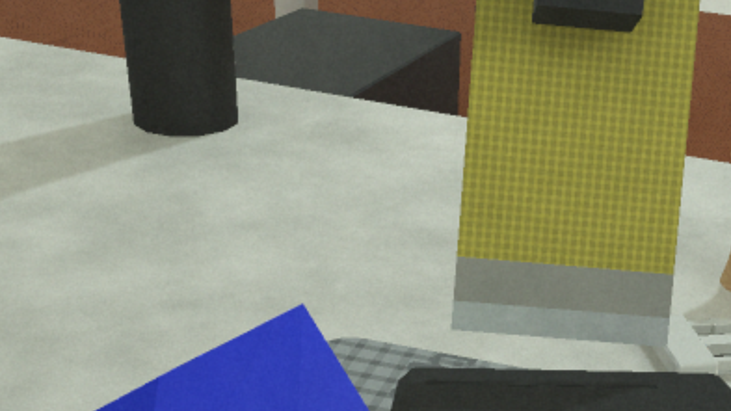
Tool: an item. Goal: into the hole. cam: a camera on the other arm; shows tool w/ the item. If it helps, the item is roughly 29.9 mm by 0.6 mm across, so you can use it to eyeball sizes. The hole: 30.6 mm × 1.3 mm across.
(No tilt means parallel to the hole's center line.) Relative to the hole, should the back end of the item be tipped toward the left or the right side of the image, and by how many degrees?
Toward the left side, 3 degrees

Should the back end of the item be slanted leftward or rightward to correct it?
It should be slanted leftward.

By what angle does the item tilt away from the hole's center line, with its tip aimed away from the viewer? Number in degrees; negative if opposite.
-9

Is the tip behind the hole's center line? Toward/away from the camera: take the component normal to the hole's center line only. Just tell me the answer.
Yes

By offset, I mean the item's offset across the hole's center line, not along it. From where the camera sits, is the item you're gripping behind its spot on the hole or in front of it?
Behind

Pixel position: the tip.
(559,338)

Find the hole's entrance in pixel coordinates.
(541,384)

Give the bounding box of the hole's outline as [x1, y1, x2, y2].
[428, 381, 655, 387]

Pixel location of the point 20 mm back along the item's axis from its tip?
(572,191)

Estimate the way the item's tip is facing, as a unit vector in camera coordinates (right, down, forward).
[-0.08, 0.99, 0.09]

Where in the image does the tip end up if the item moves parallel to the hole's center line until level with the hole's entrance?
(557,377)

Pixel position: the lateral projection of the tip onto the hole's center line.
(543,344)

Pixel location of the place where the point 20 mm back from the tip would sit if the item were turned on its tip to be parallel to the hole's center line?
(565,190)

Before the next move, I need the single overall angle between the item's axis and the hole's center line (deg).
9
